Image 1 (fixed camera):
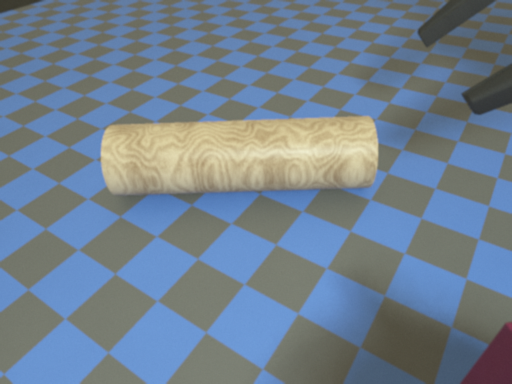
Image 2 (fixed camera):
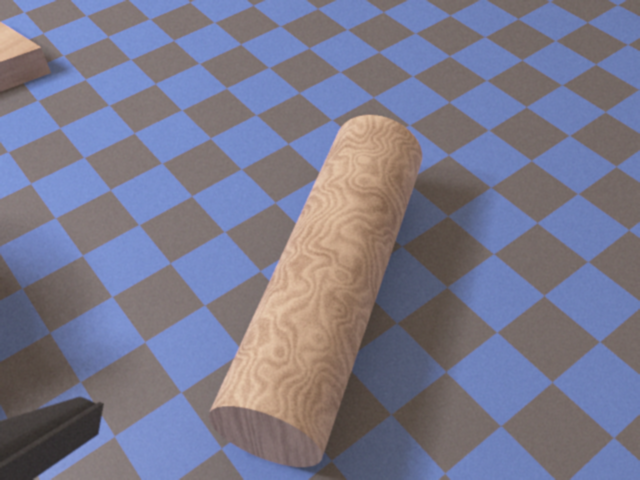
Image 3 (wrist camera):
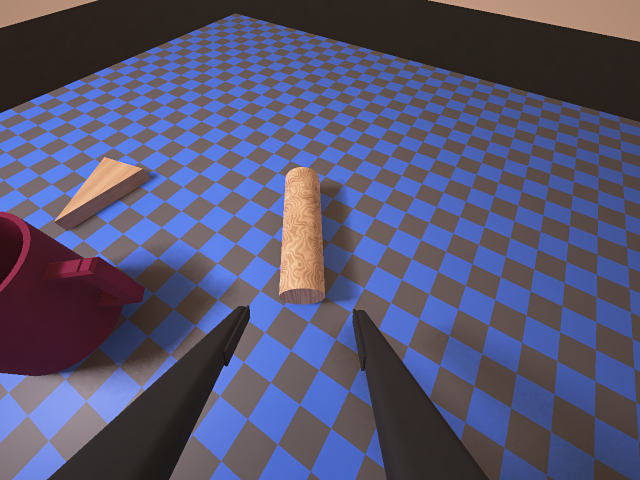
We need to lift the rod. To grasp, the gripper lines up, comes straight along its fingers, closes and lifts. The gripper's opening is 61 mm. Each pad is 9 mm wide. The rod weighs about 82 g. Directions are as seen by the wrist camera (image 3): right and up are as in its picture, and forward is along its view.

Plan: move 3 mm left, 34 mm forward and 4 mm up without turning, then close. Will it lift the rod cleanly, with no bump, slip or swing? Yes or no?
No

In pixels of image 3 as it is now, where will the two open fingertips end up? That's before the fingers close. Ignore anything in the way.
(259, 292) and (343, 295)

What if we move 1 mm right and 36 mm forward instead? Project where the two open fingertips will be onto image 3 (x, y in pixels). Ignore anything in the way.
(264, 297) and (347, 300)

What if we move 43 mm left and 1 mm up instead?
(177, 309) and (279, 313)

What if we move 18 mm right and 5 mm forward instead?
(280, 309) and (380, 312)

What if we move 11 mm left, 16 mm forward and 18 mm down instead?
(240, 331) and (332, 334)
